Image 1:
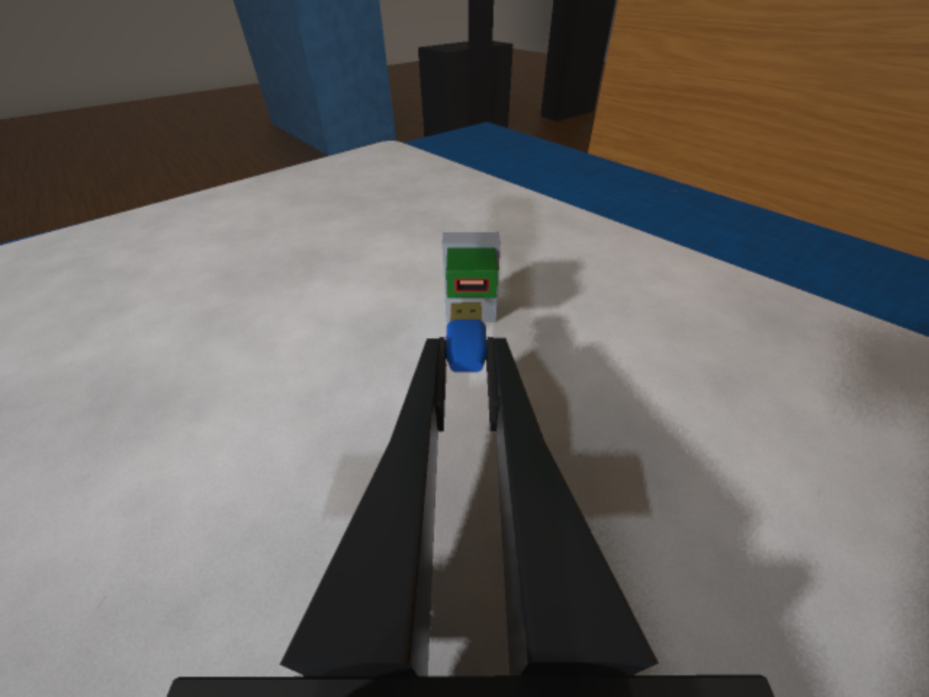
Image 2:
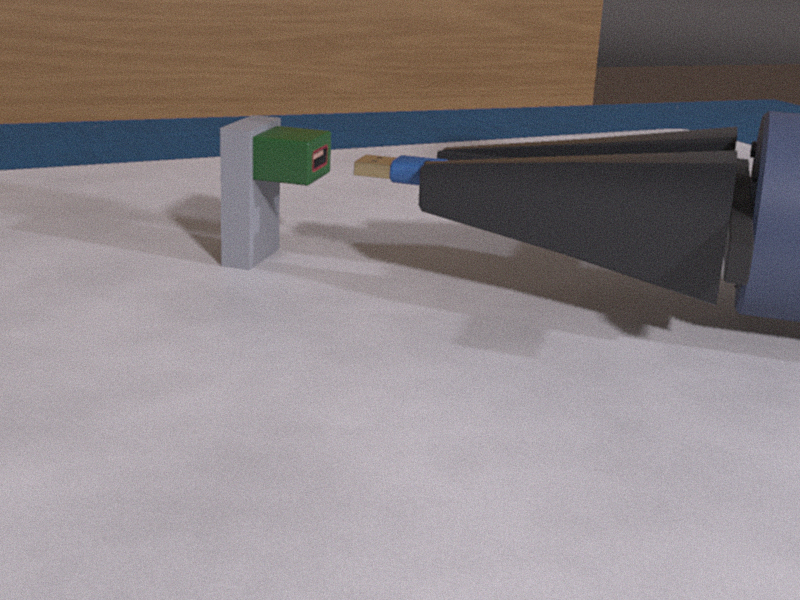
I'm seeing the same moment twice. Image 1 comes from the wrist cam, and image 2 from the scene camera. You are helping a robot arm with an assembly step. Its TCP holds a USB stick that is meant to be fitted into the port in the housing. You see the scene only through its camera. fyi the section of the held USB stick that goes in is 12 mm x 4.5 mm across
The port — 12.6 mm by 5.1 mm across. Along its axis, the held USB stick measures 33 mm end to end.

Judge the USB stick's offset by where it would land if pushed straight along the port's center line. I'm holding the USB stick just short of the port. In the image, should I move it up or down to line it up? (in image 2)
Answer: up
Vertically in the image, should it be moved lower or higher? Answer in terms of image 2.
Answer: Higher
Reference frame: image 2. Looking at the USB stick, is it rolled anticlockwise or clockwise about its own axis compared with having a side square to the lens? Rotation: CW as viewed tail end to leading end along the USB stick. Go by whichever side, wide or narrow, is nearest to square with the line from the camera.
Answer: anticlockwise
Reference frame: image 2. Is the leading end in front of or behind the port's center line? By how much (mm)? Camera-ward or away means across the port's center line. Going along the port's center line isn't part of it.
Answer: 2.4 mm in front
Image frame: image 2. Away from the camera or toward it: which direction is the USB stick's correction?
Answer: Away from the camera.
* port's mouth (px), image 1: [471, 285]
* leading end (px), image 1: [466, 306]
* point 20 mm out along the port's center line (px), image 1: [472, 315]
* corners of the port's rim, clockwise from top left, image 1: [456, 280], [487, 280], [486, 290], [457, 290]
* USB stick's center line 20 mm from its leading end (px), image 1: [466, 341]
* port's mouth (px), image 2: [320, 158]
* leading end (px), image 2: [359, 164]
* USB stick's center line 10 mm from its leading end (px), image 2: [389, 167]
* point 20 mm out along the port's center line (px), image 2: [379, 164]
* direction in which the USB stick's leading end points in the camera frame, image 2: [-0.96, -0.13, 0.25]
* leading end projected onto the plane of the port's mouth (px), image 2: [317, 160]
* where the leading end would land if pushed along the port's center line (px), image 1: [465, 285]
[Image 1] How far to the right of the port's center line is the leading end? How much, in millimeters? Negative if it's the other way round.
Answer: -2.5
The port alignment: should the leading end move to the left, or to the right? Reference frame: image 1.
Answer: right
